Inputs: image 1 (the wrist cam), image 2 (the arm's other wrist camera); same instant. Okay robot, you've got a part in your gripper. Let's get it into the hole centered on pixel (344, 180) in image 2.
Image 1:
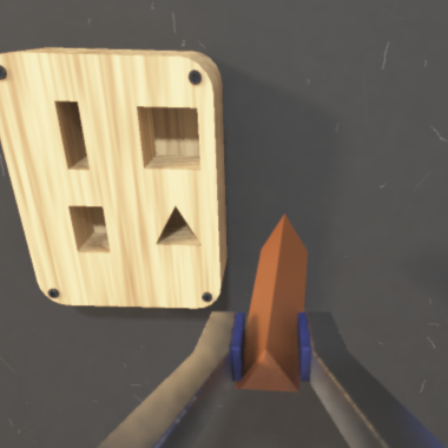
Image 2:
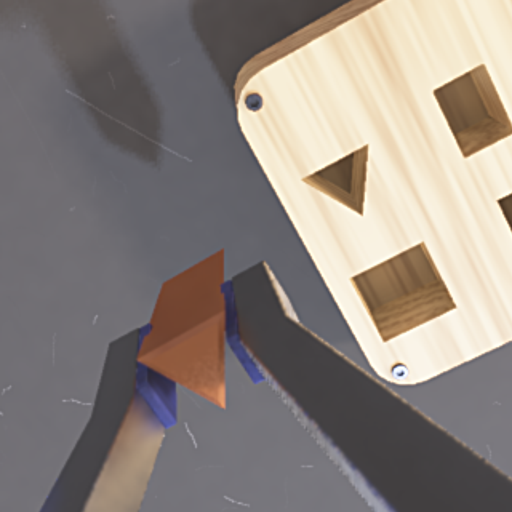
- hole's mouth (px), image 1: (177, 232)
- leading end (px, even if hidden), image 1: (284, 237)
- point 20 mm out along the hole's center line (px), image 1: (167, 253)
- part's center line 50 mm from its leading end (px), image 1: (272, 328)
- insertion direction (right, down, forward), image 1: [0.01, -0.55, 0.84]
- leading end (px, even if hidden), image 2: (203, 282)
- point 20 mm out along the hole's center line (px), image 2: (356, 202)
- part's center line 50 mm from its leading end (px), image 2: (198, 332)
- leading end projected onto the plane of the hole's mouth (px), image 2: (203, 267)
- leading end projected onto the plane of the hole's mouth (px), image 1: (284, 226)
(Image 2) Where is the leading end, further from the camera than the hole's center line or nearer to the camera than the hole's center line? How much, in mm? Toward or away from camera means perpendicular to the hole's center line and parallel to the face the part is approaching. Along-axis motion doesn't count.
further, 14 mm
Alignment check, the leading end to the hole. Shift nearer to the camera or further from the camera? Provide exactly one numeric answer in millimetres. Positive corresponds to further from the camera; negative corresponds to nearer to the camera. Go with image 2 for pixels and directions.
-14
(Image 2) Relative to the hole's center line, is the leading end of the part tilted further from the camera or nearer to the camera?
further
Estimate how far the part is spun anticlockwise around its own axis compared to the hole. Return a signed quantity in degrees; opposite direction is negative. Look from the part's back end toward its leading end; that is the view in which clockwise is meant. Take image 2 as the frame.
1
